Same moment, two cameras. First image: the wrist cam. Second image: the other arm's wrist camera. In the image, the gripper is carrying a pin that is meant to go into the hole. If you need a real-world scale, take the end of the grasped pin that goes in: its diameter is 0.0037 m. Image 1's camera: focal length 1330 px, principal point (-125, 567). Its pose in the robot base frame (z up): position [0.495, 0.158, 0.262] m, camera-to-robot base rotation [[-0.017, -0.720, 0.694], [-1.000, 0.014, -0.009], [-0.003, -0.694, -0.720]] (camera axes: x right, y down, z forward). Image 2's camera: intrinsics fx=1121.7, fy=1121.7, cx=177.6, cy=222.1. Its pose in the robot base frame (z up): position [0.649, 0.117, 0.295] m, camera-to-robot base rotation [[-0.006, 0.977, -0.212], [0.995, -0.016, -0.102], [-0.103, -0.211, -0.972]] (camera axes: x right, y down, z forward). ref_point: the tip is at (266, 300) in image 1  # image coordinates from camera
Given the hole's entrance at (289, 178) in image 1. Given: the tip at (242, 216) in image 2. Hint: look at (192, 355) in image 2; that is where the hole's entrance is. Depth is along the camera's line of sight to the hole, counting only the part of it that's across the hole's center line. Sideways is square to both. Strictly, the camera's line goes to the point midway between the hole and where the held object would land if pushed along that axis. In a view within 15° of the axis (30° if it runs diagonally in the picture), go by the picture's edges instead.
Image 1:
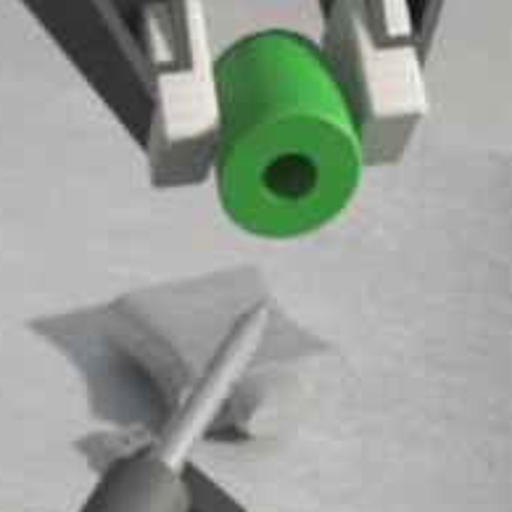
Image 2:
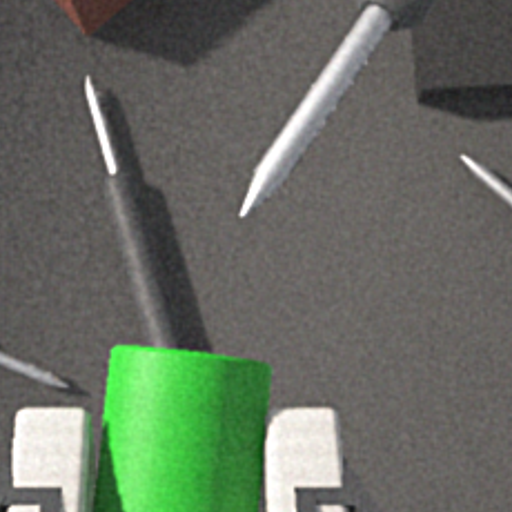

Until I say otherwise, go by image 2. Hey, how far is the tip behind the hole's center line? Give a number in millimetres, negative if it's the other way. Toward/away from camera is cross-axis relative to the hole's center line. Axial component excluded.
7

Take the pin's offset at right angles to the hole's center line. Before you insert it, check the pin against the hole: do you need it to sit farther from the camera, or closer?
Closer

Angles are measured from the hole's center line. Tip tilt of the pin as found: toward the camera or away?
As found, the tip is tilted 9° toward the camera.

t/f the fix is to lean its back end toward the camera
true
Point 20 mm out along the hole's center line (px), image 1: (313, 266)
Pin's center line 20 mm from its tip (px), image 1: (195, 413)
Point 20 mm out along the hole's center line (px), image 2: (212, 166)
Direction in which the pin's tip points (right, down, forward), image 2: [-0.55, 0.79, -0.26]
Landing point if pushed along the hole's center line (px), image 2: (227, 362)
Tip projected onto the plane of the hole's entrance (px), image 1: (251, 228)
